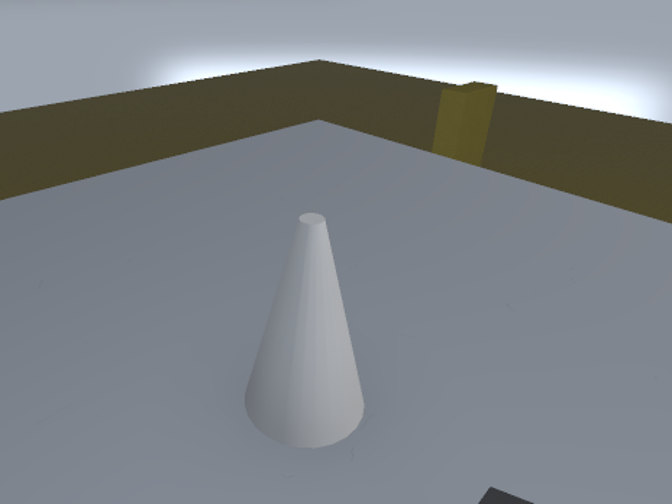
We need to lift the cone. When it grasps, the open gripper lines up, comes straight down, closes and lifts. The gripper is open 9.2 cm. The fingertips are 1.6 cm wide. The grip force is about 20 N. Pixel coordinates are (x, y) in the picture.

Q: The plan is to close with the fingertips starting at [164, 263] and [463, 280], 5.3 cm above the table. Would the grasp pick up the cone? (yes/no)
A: yes
